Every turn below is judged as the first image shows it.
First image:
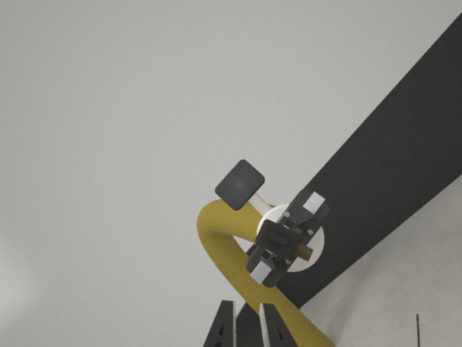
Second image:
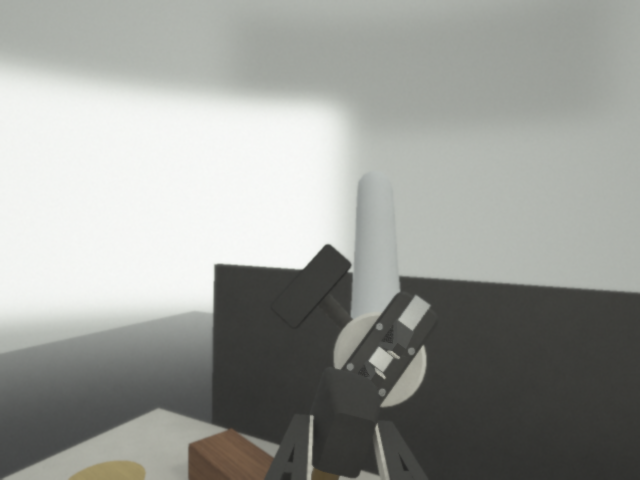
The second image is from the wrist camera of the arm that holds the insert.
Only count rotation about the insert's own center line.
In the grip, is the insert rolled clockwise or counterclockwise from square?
counterclockwise
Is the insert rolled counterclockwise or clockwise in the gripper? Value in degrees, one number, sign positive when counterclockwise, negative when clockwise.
12.9
